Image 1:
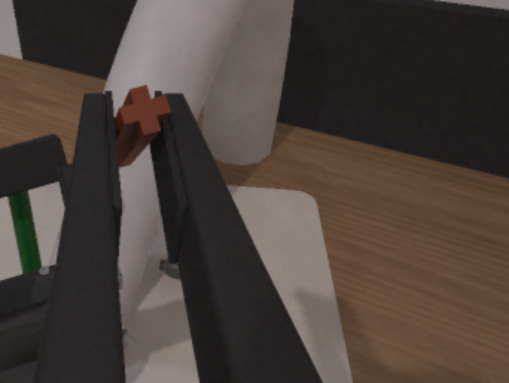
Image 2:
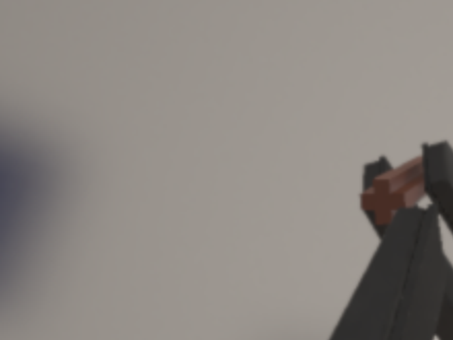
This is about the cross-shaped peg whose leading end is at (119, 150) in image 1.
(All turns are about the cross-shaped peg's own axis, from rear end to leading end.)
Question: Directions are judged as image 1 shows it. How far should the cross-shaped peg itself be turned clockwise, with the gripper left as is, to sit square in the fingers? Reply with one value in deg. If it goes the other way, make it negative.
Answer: 16

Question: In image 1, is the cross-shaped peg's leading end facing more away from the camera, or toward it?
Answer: Away

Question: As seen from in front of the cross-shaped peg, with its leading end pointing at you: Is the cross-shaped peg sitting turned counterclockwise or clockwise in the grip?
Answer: Clockwise
